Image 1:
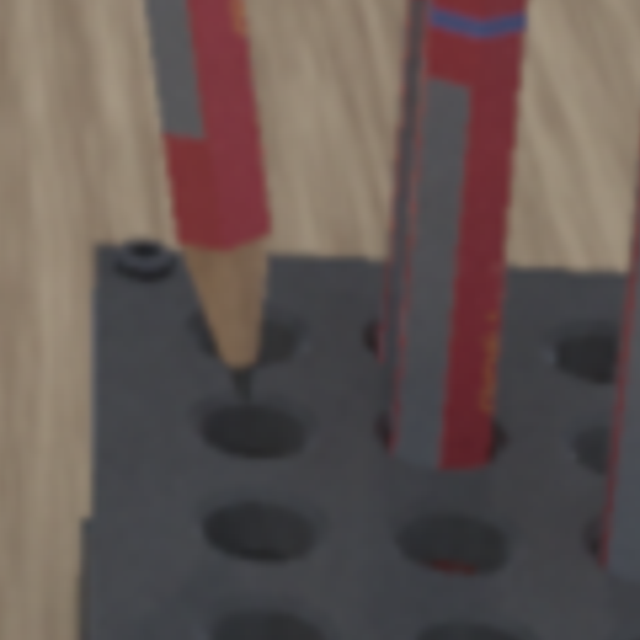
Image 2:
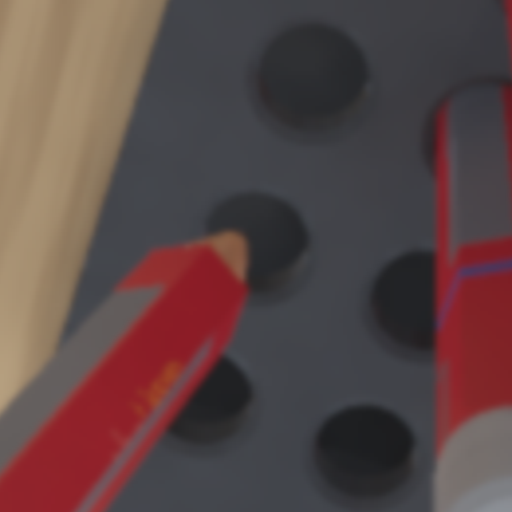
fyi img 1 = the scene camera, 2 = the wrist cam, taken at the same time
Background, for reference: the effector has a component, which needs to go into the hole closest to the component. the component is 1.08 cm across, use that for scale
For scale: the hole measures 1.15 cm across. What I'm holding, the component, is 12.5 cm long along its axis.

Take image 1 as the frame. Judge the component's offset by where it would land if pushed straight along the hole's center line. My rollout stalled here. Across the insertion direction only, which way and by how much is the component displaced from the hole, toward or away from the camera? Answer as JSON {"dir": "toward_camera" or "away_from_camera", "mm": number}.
{"dir": "away_from_camera", "mm": 5}
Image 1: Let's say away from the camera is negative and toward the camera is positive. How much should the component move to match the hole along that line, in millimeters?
+5 mm
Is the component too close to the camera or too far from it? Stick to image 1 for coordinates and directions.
Too far
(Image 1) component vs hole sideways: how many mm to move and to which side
2 mm, right
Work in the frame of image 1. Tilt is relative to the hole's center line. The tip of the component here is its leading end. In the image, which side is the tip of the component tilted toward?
Right
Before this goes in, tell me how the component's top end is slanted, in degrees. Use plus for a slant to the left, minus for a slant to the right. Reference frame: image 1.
+9.5°
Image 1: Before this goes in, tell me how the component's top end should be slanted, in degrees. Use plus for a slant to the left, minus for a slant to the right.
-9.5°
